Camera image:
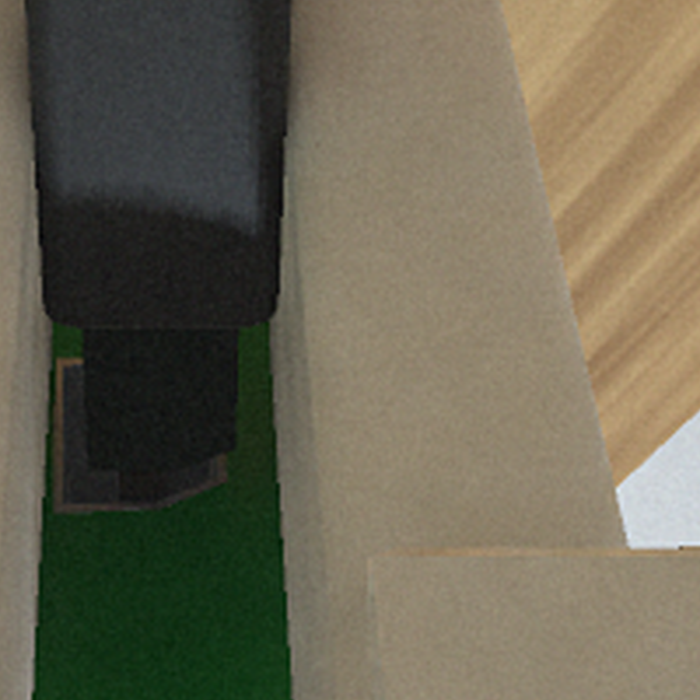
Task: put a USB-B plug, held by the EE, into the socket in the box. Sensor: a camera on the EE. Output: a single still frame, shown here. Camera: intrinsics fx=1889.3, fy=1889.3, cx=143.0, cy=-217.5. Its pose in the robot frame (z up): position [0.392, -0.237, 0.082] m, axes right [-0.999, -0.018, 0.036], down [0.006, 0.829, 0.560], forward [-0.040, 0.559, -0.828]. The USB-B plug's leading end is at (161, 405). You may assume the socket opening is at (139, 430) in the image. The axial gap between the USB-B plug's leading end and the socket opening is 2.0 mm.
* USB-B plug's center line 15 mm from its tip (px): (160, 197)
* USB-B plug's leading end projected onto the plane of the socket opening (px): (161, 430)
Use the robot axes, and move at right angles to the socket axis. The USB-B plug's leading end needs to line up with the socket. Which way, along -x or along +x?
+x
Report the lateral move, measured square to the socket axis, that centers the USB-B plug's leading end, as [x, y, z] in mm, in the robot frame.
[1.2, 0.0, 0.0]
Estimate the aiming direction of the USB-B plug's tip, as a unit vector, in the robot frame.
[-0.03, 1.00, 0.00]
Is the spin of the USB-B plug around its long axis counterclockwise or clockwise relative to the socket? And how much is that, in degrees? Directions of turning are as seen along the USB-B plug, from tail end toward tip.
2.3° clockwise
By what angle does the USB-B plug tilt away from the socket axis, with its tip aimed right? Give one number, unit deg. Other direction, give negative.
+0.1
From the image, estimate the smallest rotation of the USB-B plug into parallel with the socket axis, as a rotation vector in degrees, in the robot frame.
[0, 0, 0]
